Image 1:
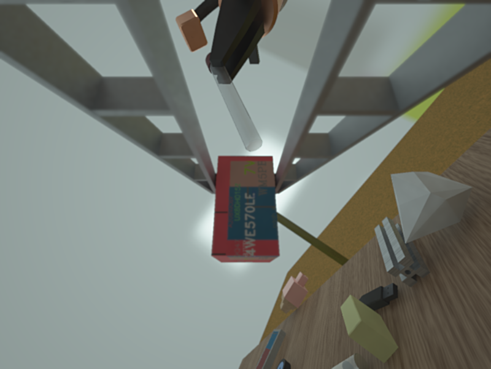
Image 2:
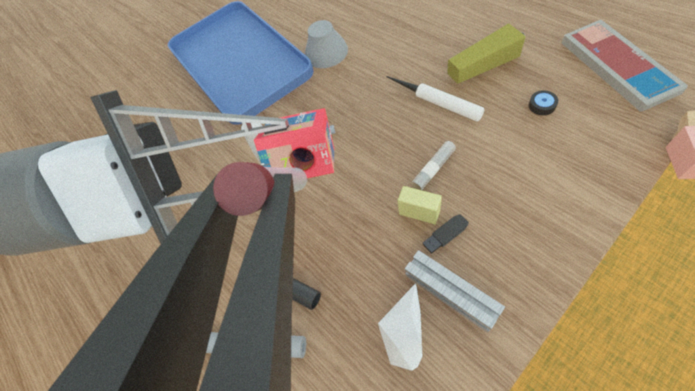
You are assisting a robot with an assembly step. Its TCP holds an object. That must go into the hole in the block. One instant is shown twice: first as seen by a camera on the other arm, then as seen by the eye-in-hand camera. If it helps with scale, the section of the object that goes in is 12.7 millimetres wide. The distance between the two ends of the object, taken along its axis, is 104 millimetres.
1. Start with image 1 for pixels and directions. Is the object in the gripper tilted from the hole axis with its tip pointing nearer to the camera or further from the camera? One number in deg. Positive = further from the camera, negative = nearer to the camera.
-1

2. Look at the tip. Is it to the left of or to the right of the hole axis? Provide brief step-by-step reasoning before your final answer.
Tip at [254, 146], hole at [249, 175]
Gap along the axis ≈ 21.8 mm
Pushed straight in, it lands at [255, 174]
Its miss has a component of 5.4 px to the right
Scale that way ≈ 1.53 px/mm
Offset = 5.4 / 1.53 = 3.5 mm
So: right

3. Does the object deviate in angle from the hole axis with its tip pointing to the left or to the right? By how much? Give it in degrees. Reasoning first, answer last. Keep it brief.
Tip at [254, 146]
50 mm back along its center line: [232, 98]
If it were straight, that would be at [253, 94]
The difference has a component of 21.5 px to the left
At about 1.25 px/mm, that's 21.5 / 1.25 = 17.2 mm
Its tail end leans asin(17.2 / 50) = 20° that way, so its tip points to the right
So: 20° right

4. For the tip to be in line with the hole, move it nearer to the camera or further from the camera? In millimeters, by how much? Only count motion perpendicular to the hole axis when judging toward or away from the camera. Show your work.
Image 1: tip at [254, 146], hole at [249, 175]
Image 2: tip at [295, 179], hole at [301, 160]
Let g be the gap along the axis, d the offset away from image 1's camera, and s the offset to the right in image 1
s ≈ 3.5 mm
In image 1 it looks 20.4 mm out along the axis: 0.89 g - 0.46 d + 0.01 s = 20.4
In image 2 it looks -0.4 mm across the axis (right is positive): 0.9 d + 0.44 s = -0.4
Solving: g = 21.8 mm, d = -2.2 mm
So: 2.2 mm further

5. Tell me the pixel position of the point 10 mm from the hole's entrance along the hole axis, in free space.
[249, 162]

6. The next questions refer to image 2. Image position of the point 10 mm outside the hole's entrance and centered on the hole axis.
[300, 165]

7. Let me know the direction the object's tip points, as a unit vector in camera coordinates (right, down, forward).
[0.01, -0.07, 1.00]

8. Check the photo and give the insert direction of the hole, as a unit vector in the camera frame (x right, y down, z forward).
[-0.03, -0.41, 0.91]

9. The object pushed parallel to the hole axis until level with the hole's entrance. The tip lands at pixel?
[299, 166]

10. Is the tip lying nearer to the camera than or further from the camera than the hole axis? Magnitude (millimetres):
4.1 mm further

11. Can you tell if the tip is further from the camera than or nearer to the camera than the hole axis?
further

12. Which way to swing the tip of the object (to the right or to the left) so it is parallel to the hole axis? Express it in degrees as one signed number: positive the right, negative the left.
-8

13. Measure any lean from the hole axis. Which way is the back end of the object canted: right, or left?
It's canted left.
